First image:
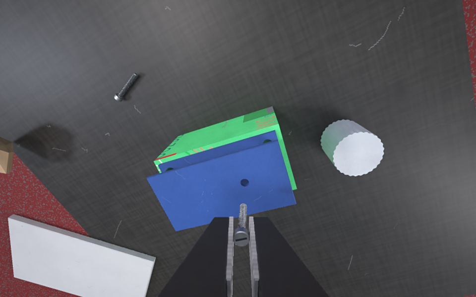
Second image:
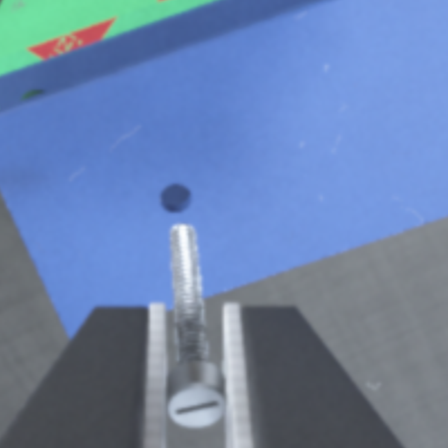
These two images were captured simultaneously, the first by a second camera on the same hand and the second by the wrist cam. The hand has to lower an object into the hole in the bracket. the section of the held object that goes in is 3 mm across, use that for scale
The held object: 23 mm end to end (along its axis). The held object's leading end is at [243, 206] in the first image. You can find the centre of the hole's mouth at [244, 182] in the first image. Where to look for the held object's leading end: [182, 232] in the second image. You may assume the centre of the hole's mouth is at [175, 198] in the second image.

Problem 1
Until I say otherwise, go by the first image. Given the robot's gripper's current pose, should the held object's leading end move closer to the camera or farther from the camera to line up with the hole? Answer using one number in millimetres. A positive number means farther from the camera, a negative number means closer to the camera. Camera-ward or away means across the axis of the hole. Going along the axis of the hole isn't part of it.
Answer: -3.2

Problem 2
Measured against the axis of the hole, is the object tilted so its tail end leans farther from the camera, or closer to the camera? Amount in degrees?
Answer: Closer, 10.2°

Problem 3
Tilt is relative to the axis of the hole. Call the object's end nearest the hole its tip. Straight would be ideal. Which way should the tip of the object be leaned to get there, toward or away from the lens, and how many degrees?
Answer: Toward the lens, 10.2°
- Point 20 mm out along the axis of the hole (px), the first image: [242, 208]
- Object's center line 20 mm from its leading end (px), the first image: [241, 233]
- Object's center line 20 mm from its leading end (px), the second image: [194, 377]
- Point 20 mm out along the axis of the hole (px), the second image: [187, 287]
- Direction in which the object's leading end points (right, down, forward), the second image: [-0.06, -0.47, 0.88]
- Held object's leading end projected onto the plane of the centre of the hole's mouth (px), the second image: [174, 176]
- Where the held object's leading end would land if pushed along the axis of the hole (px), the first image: [244, 188]
